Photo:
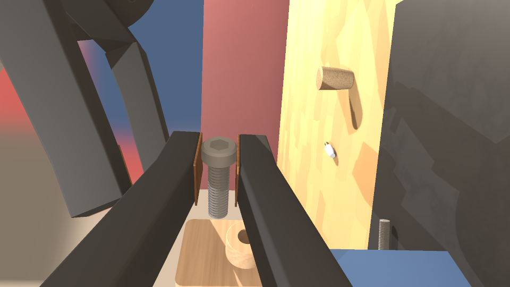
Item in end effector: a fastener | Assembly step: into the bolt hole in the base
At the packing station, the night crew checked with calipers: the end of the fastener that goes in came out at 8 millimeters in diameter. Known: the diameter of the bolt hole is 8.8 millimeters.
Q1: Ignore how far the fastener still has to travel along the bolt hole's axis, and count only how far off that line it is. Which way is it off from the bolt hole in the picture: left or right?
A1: Left
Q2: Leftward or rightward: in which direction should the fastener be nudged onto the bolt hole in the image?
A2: Rightward
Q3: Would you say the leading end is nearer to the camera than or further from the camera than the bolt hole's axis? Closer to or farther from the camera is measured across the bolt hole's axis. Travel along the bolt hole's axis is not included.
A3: nearer
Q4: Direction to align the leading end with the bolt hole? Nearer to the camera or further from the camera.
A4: further
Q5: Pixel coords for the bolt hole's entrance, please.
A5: [247, 236]
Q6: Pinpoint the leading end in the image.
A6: [218, 212]
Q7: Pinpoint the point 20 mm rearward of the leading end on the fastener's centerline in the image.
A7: [218, 173]
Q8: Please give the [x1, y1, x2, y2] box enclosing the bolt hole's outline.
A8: [237, 228, 257, 244]
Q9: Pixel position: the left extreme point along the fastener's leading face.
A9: [208, 211]
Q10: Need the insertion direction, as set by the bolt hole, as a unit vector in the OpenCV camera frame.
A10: [-0.08, 0.84, 0.54]
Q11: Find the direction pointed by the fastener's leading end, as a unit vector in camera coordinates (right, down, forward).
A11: [-0.08, 0.84, 0.54]
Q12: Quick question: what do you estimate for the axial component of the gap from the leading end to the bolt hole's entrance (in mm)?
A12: 20.0
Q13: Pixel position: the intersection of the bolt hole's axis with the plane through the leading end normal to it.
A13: [250, 203]
